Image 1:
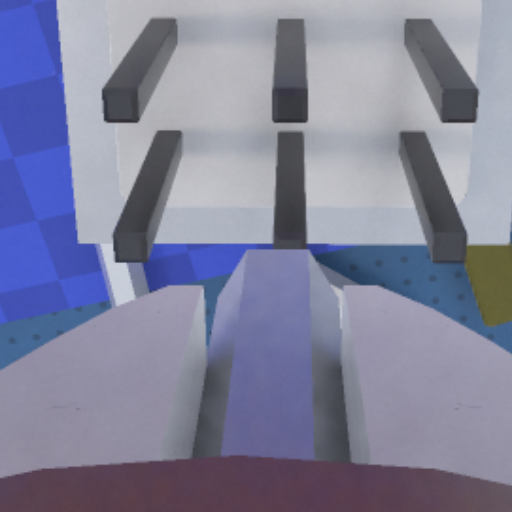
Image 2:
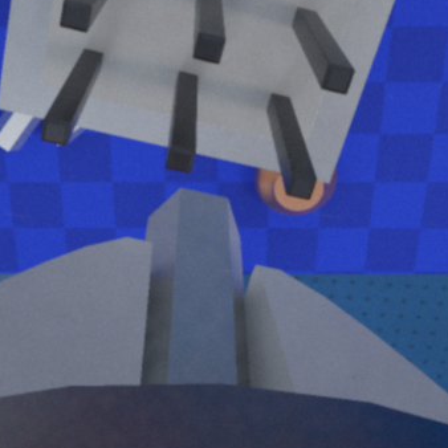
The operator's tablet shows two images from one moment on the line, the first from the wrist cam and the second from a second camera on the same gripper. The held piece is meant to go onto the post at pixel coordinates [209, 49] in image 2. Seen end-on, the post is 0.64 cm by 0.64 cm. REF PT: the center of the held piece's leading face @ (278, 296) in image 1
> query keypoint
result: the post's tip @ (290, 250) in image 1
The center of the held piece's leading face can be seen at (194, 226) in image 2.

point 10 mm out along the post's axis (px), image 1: (289, 275)
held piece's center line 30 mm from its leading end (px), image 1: (272, 430)
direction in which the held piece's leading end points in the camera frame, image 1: [0.01, -0.32, 0.95]
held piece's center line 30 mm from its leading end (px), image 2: (190, 348)
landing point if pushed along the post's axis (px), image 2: (197, 121)
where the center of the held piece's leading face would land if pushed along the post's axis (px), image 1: (282, 164)
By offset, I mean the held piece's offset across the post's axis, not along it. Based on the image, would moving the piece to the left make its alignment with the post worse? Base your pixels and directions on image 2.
Yes
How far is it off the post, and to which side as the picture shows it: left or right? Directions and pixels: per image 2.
3 mm to the left
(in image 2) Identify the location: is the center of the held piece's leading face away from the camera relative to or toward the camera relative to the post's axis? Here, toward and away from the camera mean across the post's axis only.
away
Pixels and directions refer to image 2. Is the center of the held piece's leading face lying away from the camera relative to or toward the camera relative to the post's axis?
away
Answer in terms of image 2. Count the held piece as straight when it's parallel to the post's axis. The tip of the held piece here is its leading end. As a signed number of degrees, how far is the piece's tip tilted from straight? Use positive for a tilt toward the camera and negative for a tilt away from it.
+2.3°
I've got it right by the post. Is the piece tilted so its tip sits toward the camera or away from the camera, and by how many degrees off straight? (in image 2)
Tip toward the camera, 2.3°
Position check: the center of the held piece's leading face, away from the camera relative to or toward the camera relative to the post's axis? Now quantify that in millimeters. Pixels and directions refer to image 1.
toward, 17 mm
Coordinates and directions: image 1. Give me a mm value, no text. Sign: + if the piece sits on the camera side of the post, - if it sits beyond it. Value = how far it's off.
17
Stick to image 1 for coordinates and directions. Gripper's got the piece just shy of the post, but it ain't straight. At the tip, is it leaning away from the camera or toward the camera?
Away
